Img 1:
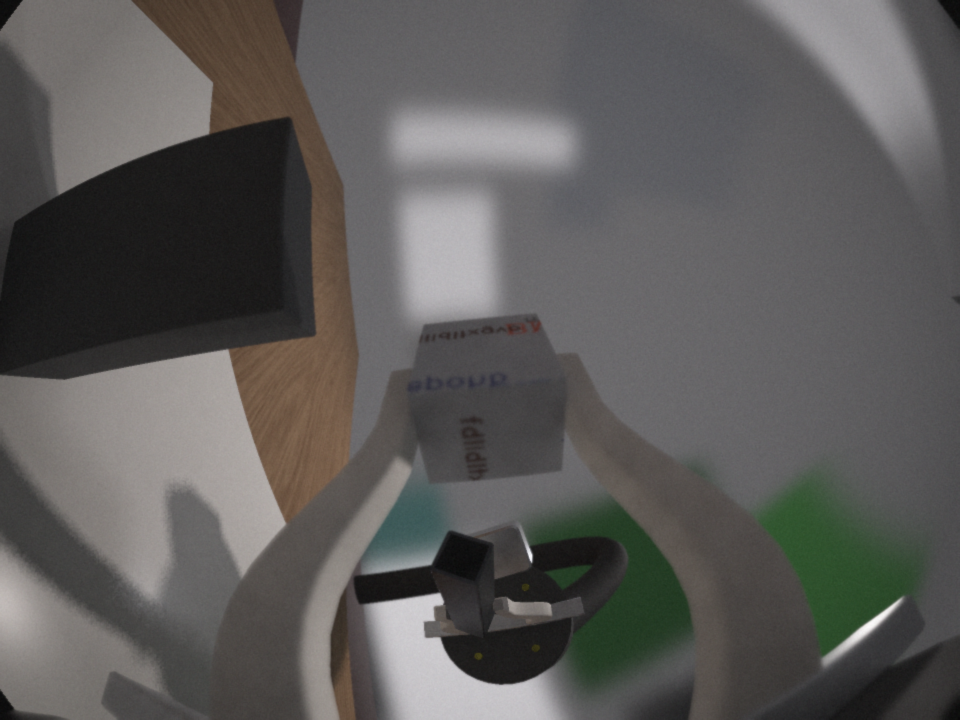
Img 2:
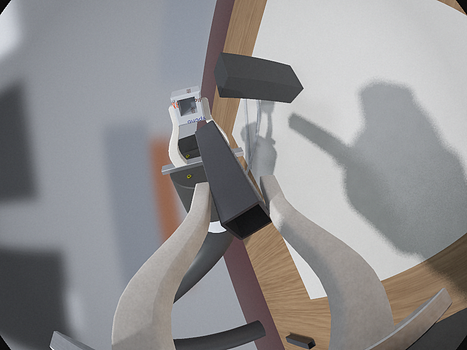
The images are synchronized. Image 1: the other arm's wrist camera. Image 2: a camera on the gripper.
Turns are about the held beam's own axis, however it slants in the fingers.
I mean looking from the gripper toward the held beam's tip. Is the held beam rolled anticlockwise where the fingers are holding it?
Yes
